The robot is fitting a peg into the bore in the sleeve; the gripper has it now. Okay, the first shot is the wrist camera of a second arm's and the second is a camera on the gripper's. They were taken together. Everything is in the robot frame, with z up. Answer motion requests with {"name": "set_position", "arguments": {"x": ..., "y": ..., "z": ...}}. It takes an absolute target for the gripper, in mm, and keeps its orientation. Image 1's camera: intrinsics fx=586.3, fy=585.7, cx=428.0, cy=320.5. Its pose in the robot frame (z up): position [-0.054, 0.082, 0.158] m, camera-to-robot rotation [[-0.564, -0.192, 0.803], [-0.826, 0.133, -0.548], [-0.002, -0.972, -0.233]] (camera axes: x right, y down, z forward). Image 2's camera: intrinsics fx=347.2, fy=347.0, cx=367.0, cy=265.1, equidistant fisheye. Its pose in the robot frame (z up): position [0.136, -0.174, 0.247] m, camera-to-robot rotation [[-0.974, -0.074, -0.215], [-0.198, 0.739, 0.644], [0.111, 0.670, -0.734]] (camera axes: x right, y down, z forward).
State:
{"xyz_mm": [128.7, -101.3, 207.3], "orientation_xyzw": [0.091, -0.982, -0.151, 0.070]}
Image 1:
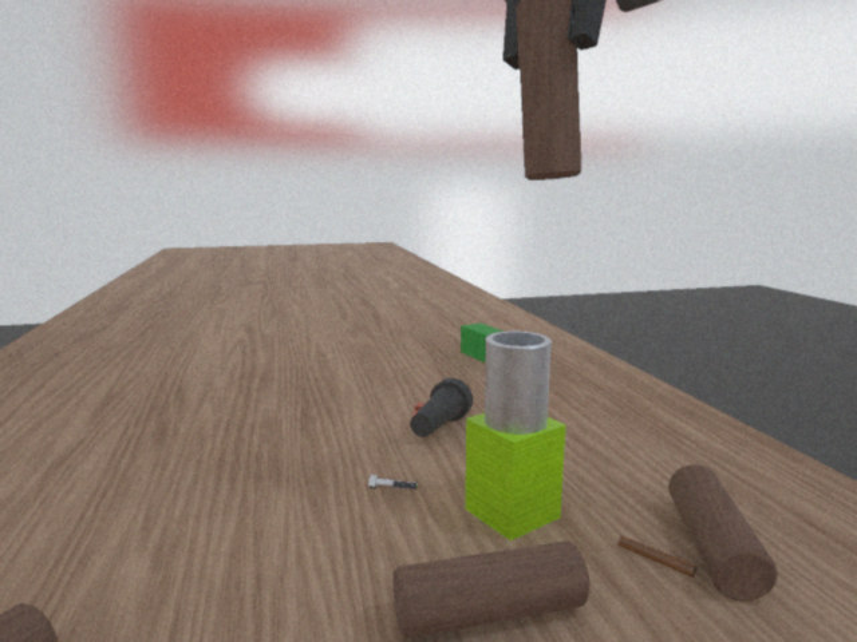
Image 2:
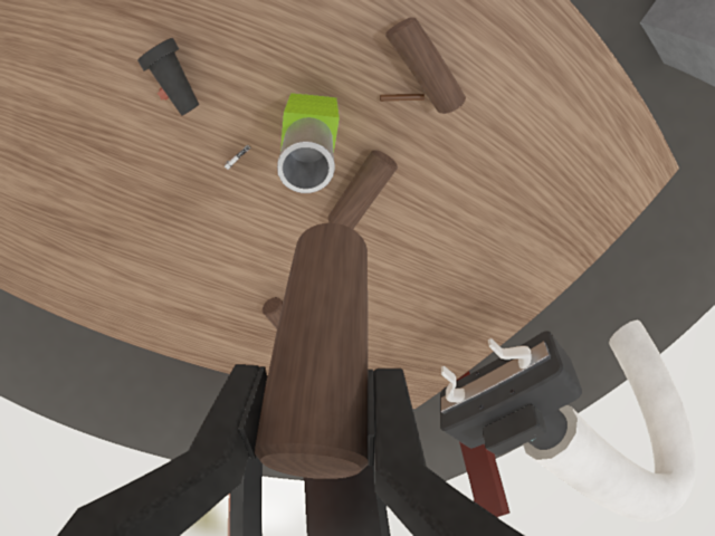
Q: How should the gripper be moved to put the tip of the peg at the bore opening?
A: {"name": "set_position", "arguments": {"x": 139.0, "y": -94.7, "z": 136.7}}
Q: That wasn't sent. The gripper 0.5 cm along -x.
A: {"name": "set_position", "arguments": {"x": 123.7, "y": -101.3, "z": 207.3}}
